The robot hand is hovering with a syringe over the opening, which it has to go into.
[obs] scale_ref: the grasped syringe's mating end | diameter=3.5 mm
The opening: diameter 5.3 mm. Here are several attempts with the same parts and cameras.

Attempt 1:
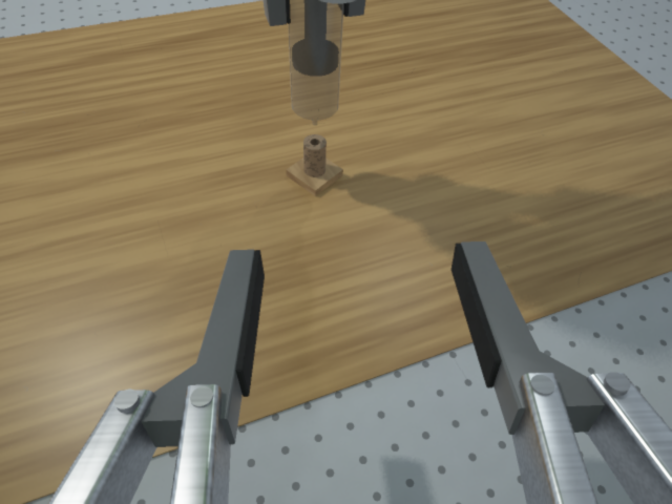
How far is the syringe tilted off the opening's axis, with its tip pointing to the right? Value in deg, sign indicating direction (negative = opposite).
0.0
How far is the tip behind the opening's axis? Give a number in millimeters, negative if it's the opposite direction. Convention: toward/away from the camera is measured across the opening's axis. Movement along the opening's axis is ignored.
0.0
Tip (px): (314, 123)
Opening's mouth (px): (314, 142)
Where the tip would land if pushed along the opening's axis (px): (314, 142)
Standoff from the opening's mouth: 12.2 mm

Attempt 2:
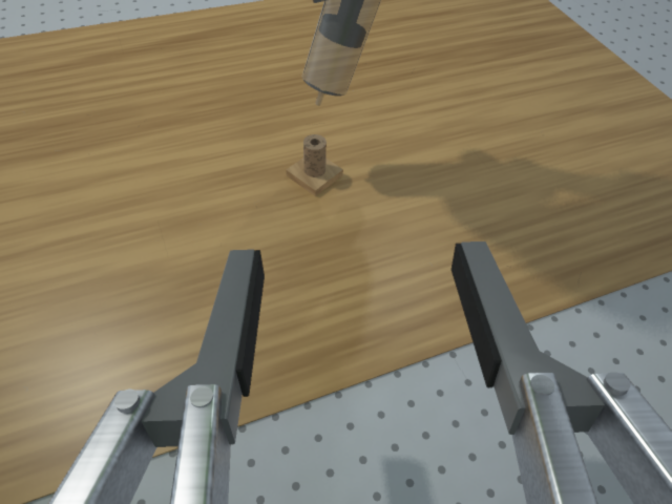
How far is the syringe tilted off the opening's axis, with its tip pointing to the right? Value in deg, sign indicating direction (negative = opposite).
-17.1
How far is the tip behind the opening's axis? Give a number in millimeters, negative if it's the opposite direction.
4.8
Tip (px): (317, 104)
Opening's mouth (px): (314, 142)
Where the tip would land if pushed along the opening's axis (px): (317, 136)
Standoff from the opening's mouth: 20.4 mm

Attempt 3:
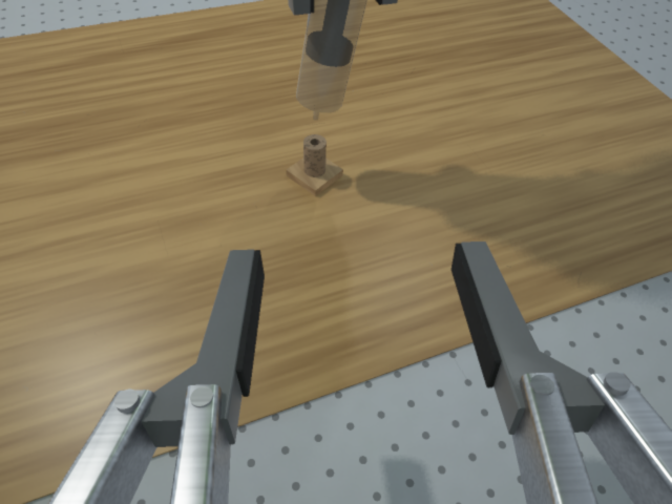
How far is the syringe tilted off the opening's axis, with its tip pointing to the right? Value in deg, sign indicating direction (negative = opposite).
-9.4
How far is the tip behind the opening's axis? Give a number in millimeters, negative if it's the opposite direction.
1.1
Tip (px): (315, 118)
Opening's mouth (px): (314, 142)
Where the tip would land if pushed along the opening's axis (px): (315, 140)
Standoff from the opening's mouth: 14.4 mm

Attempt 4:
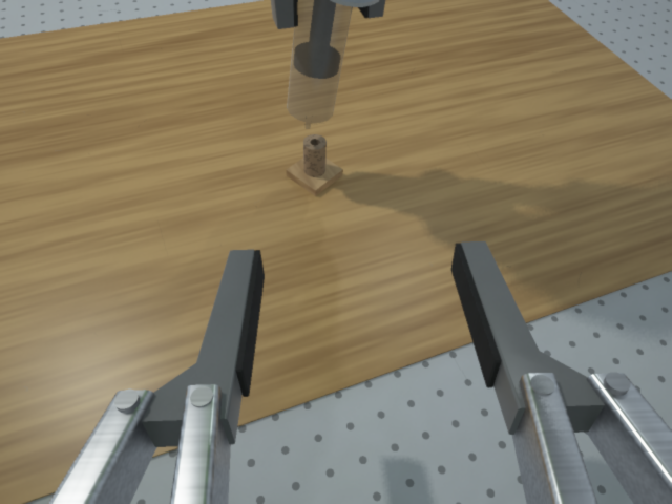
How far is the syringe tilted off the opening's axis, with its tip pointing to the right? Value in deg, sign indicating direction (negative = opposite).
-7.1
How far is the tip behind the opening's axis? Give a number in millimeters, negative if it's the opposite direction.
-0.7
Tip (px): (307, 127)
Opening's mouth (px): (314, 142)
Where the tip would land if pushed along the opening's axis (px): (307, 142)
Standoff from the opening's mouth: 10.2 mm

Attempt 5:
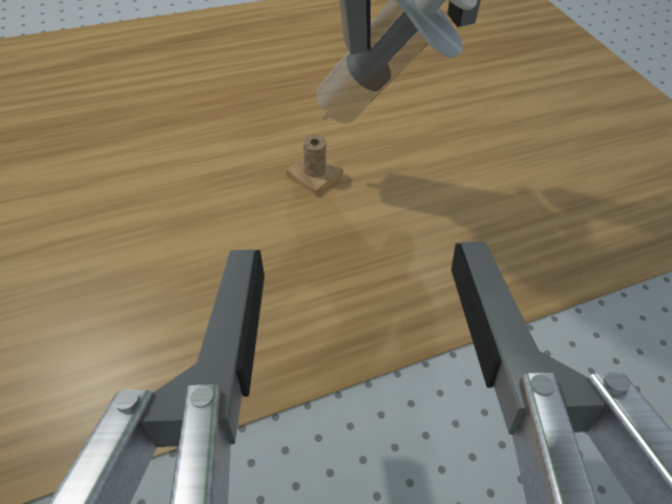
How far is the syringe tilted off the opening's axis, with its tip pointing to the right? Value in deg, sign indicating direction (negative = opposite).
-31.8
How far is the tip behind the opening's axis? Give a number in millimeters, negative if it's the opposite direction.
1.0
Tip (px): (324, 117)
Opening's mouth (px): (314, 142)
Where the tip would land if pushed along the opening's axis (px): (323, 140)
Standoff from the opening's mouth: 15.4 mm

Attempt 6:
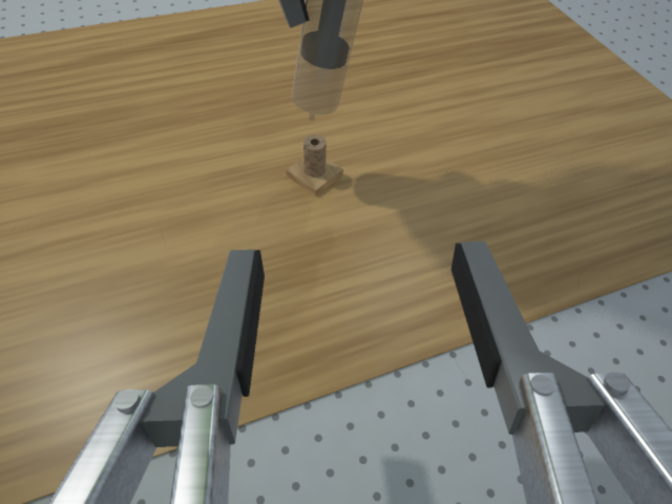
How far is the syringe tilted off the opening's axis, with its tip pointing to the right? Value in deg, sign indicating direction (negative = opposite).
-9.3
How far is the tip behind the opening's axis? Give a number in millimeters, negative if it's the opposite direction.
-0.5
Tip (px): (311, 119)
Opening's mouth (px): (314, 142)
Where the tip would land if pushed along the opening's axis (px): (311, 142)
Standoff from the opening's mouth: 15.5 mm

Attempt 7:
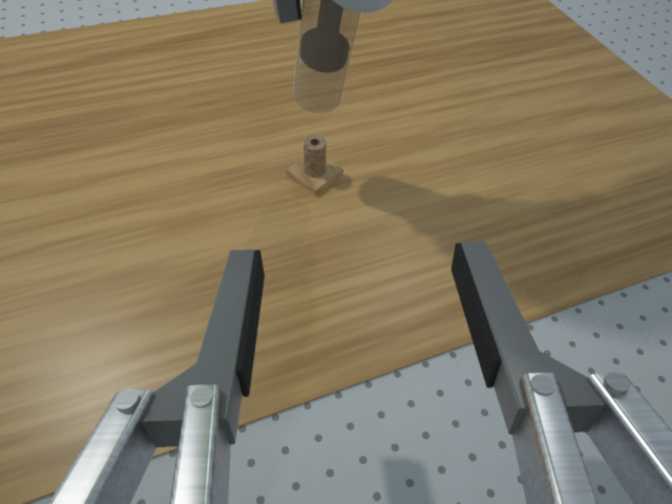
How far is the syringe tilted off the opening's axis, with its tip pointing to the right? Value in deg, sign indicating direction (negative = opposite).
-6.7
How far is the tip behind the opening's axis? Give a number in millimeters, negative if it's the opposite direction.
0.2
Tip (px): (314, 111)
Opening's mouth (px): (314, 142)
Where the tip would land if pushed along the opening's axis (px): (314, 141)
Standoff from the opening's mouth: 19.4 mm

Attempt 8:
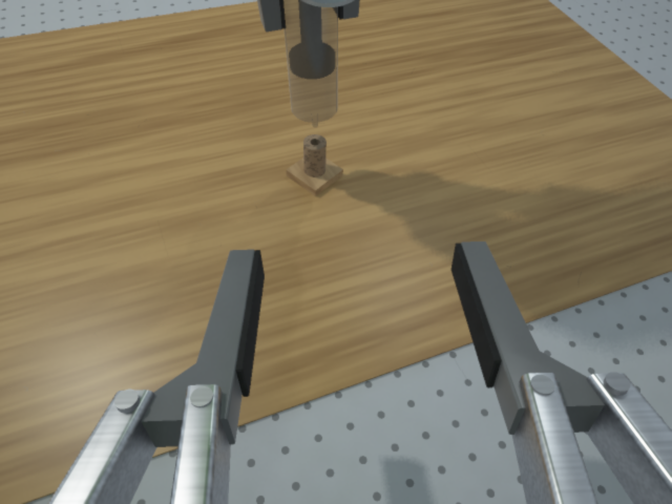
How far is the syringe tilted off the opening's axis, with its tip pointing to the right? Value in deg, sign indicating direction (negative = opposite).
2.3
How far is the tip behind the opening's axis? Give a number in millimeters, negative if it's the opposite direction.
1.4
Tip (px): (315, 125)
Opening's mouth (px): (314, 142)
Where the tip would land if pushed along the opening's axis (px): (315, 140)
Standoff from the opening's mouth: 9.7 mm
